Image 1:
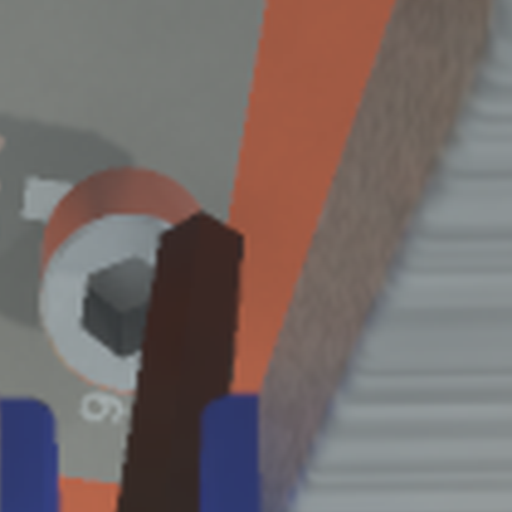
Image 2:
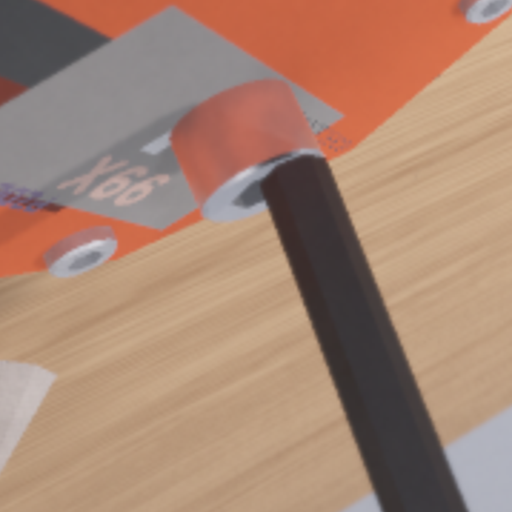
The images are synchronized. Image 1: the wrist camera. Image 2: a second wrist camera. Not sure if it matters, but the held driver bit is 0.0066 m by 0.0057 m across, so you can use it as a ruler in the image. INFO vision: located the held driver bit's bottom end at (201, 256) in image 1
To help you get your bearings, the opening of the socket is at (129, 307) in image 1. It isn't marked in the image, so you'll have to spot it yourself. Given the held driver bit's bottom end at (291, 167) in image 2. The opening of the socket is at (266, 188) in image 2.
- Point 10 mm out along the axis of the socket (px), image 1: (130, 369)
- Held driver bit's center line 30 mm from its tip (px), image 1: (177, 451)
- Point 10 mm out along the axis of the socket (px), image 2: (308, 276)
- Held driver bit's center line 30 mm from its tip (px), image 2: (411, 475)
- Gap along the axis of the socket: 1.3 mm
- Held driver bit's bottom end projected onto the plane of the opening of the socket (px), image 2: (286, 156)
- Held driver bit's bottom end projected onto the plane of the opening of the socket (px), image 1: (200, 249)
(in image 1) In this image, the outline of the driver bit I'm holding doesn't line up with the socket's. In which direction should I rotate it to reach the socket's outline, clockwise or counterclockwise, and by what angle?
Clockwise, 9°.
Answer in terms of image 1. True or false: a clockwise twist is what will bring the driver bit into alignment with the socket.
True
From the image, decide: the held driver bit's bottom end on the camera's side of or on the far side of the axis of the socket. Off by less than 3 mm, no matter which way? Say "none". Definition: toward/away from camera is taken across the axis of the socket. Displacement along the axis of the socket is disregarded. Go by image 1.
Camera's side
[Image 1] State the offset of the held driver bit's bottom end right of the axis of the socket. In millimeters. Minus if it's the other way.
5.2
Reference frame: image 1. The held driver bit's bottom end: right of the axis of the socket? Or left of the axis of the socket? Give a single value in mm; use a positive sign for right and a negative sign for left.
5.2
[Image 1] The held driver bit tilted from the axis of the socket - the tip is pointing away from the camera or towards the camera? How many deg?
Away, 1°
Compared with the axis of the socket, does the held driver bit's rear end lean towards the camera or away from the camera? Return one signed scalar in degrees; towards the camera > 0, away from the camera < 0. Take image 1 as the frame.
1
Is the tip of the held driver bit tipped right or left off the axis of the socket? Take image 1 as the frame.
Right
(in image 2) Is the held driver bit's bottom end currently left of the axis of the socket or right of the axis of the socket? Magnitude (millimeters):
Right, 2.9 mm
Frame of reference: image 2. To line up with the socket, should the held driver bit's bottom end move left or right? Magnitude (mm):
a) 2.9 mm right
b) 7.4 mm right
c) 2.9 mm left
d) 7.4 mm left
c
